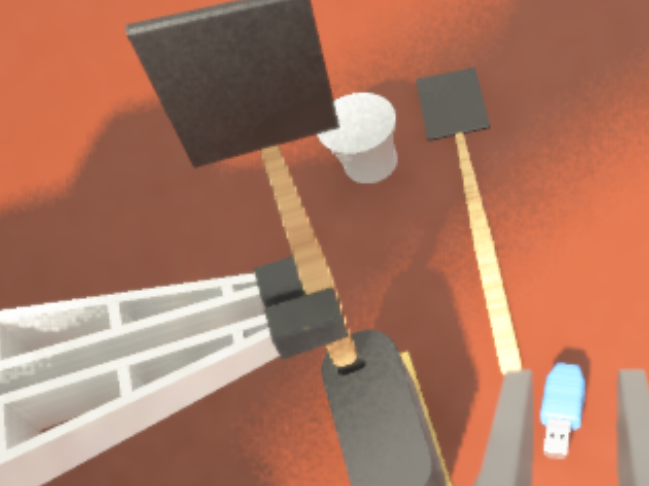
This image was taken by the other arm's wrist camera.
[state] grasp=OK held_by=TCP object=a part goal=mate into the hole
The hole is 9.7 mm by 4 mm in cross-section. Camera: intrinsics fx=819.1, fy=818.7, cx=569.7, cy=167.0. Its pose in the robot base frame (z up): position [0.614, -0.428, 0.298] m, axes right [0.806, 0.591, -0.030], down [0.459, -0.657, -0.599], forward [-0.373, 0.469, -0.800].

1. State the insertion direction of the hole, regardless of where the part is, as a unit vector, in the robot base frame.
[-0.07, 0.04, -1.00]
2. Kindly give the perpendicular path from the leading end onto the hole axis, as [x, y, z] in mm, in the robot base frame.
[1.8, 0.1, -0.1]
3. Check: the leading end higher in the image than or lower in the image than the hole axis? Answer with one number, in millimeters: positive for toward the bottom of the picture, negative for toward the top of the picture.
-1
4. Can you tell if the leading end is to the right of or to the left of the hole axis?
Left
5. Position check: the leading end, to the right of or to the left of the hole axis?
Left
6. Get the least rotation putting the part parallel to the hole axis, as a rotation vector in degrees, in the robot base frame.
[5, -3, 0]
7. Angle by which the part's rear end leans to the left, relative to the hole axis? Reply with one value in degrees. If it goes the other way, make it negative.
-5.1
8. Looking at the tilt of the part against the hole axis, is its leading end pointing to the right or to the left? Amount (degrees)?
Left, 5.1°
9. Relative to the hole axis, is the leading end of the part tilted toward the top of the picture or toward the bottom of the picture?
Down
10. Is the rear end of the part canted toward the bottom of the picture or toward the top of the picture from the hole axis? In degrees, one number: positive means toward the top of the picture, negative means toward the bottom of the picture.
2.1
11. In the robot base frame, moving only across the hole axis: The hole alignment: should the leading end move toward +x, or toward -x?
+x
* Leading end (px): (346,362)
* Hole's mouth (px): (351,367)
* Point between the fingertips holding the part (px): (334,291)
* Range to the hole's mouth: 29.2 cm
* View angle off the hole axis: 23.5°
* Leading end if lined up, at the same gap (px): (350,365)
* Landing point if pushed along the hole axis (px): (347,364)
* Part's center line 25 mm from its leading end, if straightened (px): (328,335)
